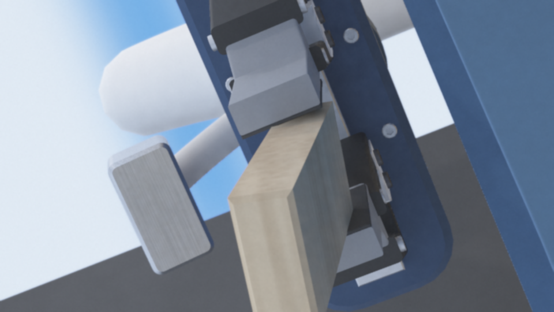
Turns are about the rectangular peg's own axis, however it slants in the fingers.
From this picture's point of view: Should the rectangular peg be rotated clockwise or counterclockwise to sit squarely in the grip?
Counterclockwise
